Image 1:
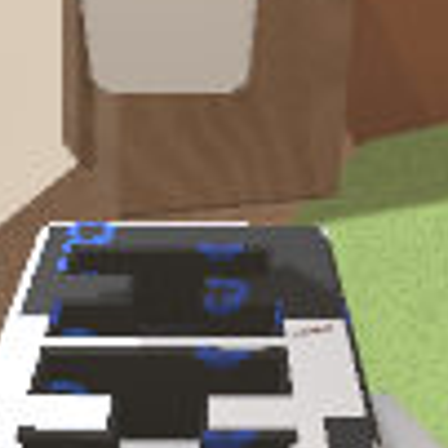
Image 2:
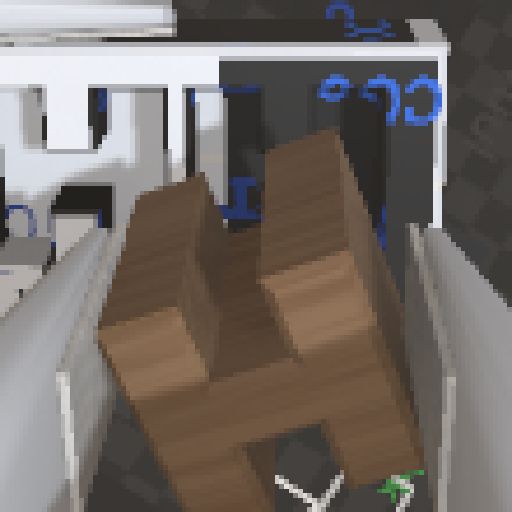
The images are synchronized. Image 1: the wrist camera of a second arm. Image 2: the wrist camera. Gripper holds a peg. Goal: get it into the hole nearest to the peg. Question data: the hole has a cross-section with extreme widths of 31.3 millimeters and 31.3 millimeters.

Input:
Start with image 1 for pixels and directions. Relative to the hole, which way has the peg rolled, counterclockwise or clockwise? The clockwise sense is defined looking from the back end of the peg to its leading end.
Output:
Counterclockwise
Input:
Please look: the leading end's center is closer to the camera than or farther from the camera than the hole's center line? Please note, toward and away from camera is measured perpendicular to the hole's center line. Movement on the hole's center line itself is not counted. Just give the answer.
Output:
Closer
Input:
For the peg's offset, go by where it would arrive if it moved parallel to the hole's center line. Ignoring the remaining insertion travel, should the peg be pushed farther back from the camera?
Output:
Yes.
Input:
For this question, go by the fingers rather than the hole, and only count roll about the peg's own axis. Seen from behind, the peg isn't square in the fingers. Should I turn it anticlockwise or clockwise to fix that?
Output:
clockwise
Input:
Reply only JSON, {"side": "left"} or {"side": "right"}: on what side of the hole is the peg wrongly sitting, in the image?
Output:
{"side": "right"}
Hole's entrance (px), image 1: (168, 286)
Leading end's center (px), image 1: (192, 173)
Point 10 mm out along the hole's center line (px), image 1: (167, 224)
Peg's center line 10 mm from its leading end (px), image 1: (194, 105)
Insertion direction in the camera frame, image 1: [0.00, 0.92, 0.40]
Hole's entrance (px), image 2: (286, 183)
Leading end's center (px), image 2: (272, 248)
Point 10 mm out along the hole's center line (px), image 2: (286, 205)
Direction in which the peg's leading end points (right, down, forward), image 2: [0.01, -0.29, 0.96]
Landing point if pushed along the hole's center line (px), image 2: (274, 205)
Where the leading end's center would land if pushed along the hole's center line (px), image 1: (193, 291)
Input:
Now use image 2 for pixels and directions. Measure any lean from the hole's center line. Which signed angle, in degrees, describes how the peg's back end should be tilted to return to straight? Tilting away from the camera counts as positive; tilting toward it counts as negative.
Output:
-2°
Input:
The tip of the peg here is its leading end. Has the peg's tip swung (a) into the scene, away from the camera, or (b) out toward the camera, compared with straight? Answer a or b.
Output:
b
